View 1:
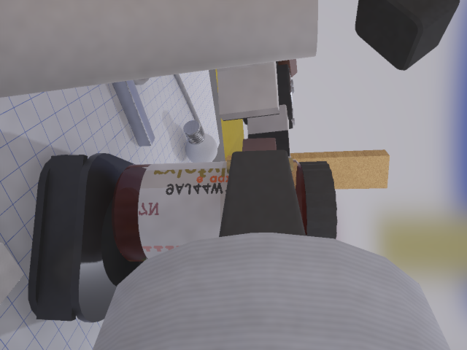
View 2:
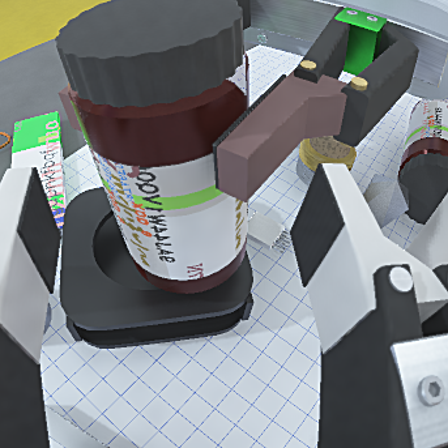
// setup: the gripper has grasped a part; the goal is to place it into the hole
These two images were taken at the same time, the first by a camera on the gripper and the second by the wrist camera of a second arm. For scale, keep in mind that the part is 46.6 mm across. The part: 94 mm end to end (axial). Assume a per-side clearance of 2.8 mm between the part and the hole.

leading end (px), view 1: (130, 212)
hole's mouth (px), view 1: (128, 236)
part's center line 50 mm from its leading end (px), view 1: (232, 210)
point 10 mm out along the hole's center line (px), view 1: (146, 236)
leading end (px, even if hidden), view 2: (188, 244)
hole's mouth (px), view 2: (150, 238)
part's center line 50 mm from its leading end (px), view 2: (172, 151)
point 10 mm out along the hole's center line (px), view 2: (148, 224)
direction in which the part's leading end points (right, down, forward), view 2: [0.16, 0.57, 0.81]
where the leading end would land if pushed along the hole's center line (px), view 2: (188, 256)
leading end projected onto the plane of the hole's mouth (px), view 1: (115, 212)
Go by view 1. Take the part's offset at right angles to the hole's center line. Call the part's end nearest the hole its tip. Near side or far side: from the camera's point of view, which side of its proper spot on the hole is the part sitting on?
Near side
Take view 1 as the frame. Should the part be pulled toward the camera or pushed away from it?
pushed
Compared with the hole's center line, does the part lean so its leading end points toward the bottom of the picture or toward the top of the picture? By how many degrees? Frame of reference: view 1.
down, 1 degree
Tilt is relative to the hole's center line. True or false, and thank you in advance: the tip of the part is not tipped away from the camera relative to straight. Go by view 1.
True
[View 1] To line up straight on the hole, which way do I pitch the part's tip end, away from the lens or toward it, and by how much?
Away from the lens, 6°
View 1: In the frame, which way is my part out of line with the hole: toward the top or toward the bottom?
top
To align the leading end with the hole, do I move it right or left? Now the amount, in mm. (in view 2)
left, 15.9 mm
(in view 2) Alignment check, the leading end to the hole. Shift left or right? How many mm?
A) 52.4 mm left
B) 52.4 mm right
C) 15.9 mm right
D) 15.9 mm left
D
